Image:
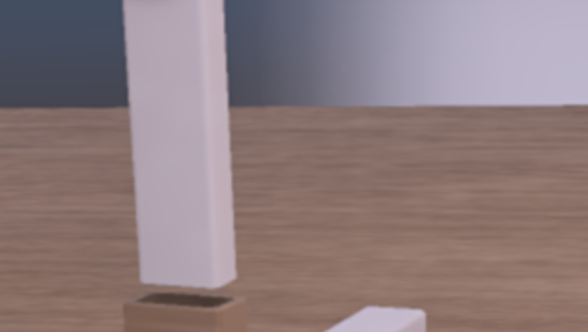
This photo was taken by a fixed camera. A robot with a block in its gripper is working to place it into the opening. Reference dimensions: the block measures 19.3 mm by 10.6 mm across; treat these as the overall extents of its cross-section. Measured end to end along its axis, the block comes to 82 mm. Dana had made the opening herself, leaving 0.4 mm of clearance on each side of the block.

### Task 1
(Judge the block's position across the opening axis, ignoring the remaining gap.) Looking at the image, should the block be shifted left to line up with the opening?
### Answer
Yes
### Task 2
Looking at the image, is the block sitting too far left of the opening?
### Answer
No
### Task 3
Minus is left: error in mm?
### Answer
0.8 mm
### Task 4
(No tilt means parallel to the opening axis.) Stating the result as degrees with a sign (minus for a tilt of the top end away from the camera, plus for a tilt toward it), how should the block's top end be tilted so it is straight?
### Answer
-3°
